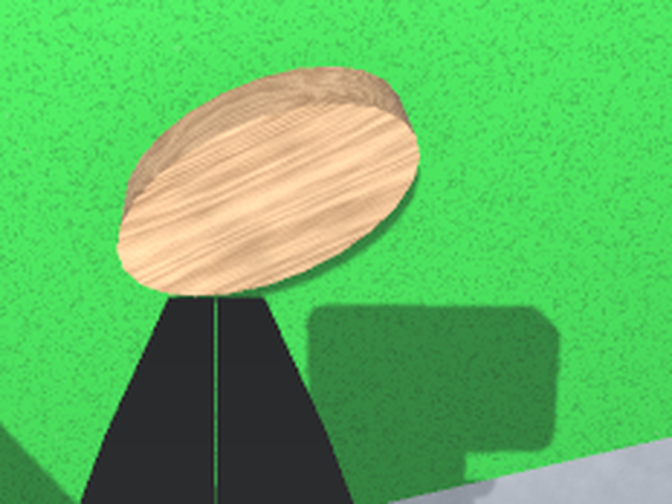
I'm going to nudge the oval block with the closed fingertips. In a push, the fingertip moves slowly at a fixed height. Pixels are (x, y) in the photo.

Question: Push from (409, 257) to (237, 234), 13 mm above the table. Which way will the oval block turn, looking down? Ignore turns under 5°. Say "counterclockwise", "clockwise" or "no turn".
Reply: clockwise
